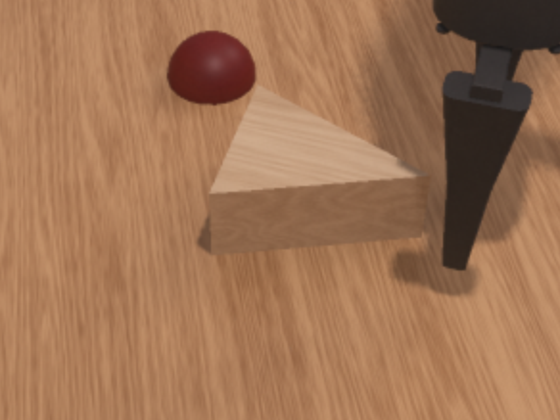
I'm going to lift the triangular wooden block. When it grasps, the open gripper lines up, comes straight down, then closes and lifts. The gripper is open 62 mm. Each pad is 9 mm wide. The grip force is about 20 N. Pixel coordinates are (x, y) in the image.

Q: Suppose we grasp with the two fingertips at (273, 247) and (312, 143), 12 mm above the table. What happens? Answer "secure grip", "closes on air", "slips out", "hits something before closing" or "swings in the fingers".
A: secure grip
